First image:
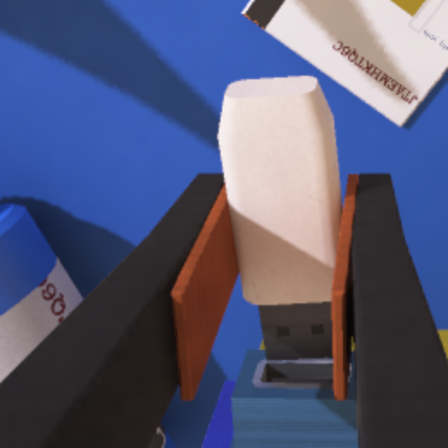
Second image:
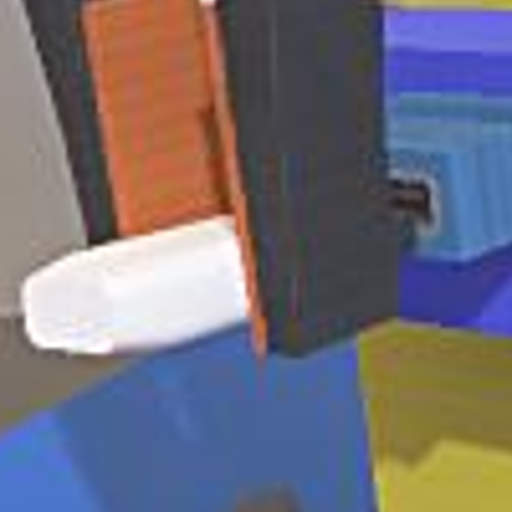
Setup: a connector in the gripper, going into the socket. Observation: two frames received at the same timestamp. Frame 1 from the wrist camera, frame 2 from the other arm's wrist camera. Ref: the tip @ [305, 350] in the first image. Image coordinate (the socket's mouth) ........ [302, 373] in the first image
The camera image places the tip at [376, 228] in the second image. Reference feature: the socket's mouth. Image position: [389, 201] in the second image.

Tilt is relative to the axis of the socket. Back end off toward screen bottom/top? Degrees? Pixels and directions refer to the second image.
Toward screen top, 4°

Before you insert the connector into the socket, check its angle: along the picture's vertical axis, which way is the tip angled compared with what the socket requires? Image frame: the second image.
Down

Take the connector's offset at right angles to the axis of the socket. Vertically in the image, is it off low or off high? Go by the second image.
Low

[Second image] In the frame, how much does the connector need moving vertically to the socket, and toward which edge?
2 mm, toward the top edge

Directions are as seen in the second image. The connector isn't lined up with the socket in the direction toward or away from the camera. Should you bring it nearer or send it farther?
Nearer

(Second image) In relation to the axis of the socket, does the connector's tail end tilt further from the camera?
no

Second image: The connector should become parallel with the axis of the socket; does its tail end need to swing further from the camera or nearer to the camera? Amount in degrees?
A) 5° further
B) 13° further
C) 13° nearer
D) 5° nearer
A
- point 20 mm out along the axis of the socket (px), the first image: [298, 258]
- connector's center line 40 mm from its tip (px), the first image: [275, 120]
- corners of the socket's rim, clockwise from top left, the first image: [265, 362], [344, 364], [341, 384], [259, 382]
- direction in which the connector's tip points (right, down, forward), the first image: [0.07, 0.93, 0.37]
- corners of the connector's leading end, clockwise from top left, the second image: [335, 206], [416, 210], [420, 250], [338, 245]
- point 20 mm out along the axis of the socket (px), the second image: [259, 249]
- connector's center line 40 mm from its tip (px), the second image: [108, 303]
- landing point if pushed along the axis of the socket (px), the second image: [391, 222]
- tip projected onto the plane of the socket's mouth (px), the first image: [306, 363]
